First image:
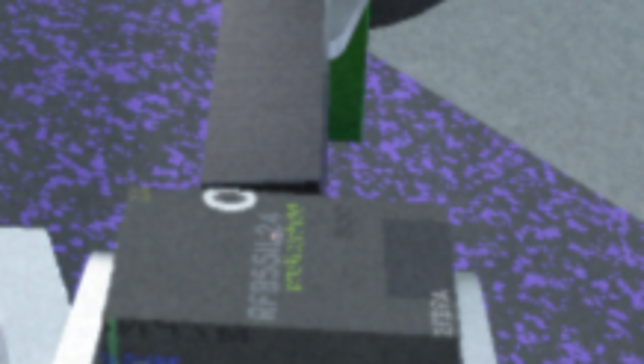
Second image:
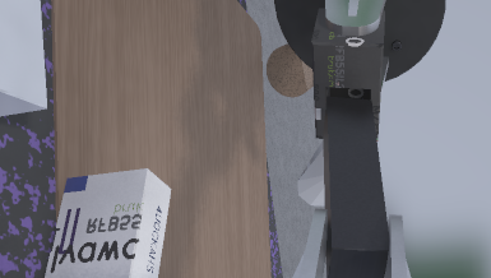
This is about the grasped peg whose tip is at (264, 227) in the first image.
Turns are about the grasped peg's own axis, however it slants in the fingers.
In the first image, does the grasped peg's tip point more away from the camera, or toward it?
toward
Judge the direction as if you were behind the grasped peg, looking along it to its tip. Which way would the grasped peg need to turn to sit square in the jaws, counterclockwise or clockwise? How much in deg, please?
4 degrees counterclockwise
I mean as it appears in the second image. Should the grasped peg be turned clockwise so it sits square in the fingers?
no
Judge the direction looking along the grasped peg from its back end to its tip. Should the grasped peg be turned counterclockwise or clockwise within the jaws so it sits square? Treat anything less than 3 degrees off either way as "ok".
counterclockwise
